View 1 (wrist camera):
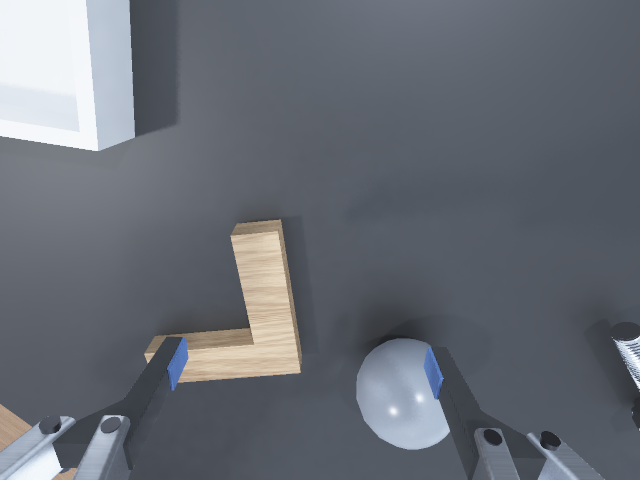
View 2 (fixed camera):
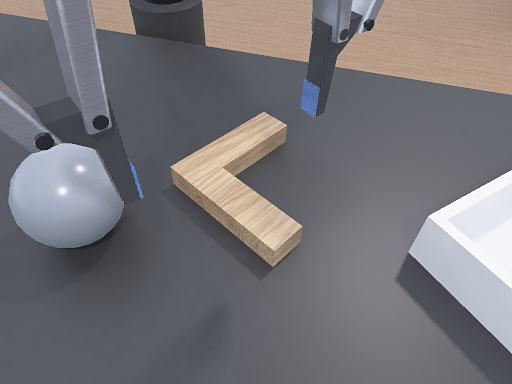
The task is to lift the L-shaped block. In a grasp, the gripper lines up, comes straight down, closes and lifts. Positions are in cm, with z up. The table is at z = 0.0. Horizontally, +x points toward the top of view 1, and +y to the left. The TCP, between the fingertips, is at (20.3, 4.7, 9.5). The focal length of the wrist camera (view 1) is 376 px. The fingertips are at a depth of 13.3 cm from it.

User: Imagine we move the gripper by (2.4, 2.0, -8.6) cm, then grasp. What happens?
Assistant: The fingers miss it, and close on air.
